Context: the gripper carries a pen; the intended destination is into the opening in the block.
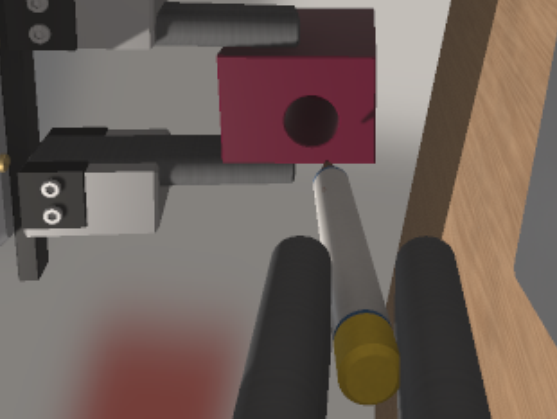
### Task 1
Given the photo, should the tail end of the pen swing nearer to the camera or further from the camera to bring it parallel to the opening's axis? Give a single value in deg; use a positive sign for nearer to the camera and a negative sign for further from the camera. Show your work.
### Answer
Leading end at (326,161)
50 mm back along its center line: (342,236)
If it were straight, that would be at (312,272)
The difference has a component of 36.9 px nearer to the camera
At about 4.51 px/mm, that's 36.9 / 4.51 = 8.2 mm
Its tail end leans asin(8.2 / 50) = 9° that way, so its leading end points further from the camera
Answer: -9

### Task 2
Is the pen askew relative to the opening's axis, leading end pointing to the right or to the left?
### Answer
left

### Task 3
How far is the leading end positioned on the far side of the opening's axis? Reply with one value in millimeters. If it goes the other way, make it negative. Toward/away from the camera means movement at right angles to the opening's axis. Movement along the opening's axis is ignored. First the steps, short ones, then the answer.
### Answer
Leading end at (326,161), opening at (311,121)
Gap along the axis ≈ 10.9 mm
Pushed straight in, it lands at (328,145)
Its miss has a component of 20.7 px further from the camera
Scale that way ≈ 3.29 px/mm
Offset = 20.7 / 3.29 = 6.3 mm
Answer: 6.3
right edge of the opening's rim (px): (338,125)
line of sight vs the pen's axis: 17°
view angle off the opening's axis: 22°
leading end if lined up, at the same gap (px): (308,136)
